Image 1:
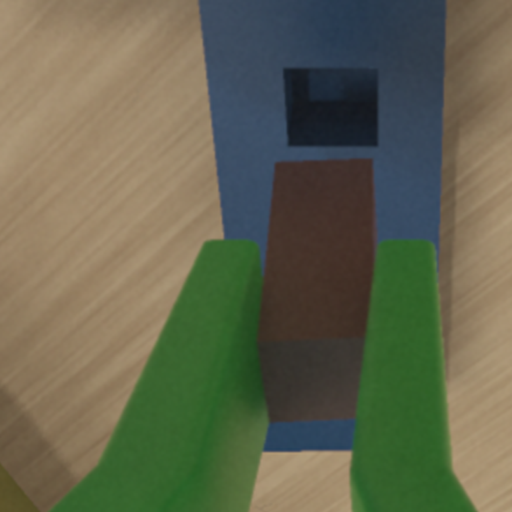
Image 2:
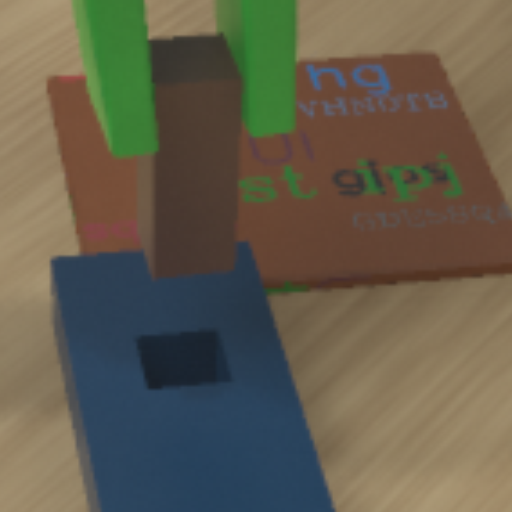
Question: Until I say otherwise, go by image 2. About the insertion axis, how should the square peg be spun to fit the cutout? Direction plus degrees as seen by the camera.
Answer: CW 2°
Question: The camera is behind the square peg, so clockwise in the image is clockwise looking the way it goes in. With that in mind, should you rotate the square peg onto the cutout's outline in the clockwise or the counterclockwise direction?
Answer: Rotate it in the clockwise direction.
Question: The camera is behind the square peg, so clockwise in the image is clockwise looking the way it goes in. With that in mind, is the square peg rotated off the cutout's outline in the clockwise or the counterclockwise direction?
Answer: It's rotated off in the counterclockwise direction.
